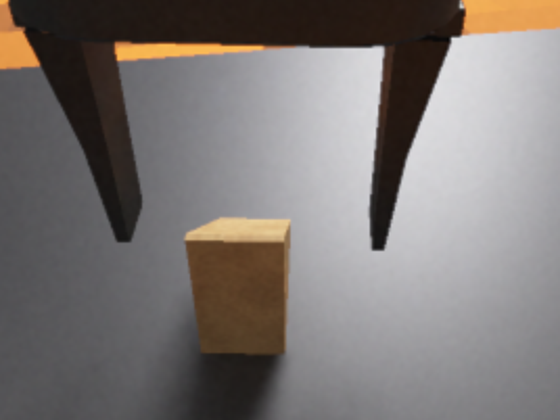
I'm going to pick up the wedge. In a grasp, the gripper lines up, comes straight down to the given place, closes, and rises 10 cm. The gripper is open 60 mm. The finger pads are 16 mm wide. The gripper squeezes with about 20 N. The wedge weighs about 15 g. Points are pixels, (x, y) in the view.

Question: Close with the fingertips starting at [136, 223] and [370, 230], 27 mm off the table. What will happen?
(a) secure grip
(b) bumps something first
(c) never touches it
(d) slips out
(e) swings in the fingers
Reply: a
